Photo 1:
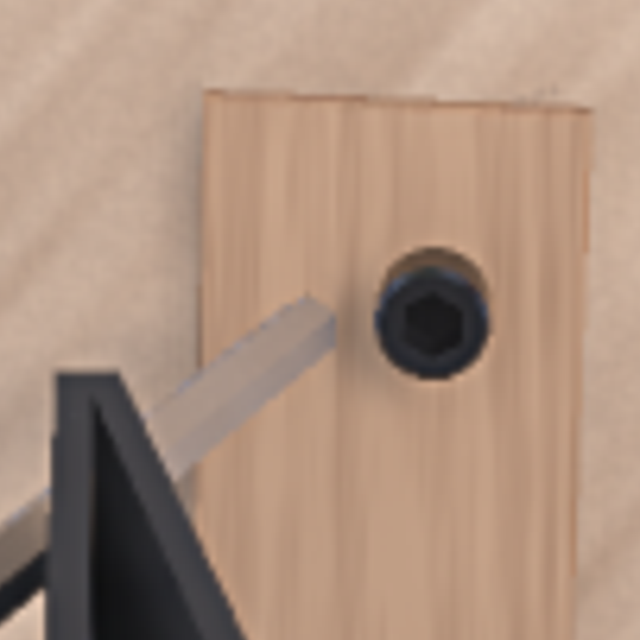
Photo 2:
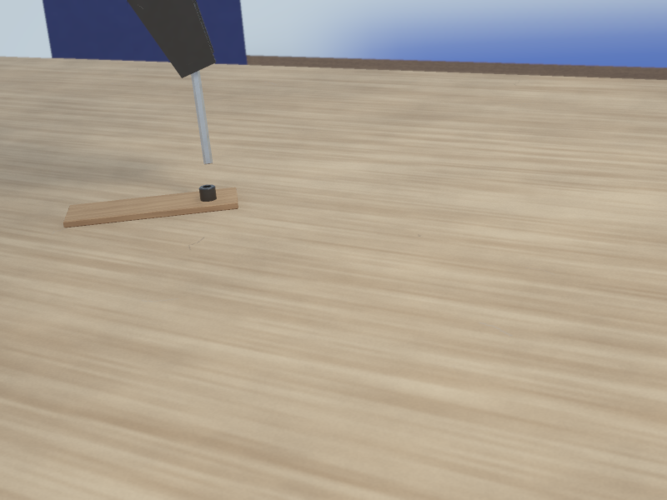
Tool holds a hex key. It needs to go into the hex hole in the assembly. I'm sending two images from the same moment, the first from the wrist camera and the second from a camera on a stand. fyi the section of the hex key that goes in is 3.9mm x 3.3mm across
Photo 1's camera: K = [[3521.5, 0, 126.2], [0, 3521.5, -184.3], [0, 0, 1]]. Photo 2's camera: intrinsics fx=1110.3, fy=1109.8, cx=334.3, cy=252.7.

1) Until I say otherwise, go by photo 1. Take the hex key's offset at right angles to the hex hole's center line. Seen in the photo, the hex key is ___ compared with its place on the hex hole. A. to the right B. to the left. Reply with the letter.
B

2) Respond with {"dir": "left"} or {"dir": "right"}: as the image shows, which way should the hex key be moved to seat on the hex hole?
{"dir": "right"}

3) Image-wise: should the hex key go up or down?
Down

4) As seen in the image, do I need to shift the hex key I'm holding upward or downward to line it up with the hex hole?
downward

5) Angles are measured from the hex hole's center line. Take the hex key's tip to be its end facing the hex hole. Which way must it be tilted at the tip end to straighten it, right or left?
left

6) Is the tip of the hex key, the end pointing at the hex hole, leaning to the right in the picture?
Yes
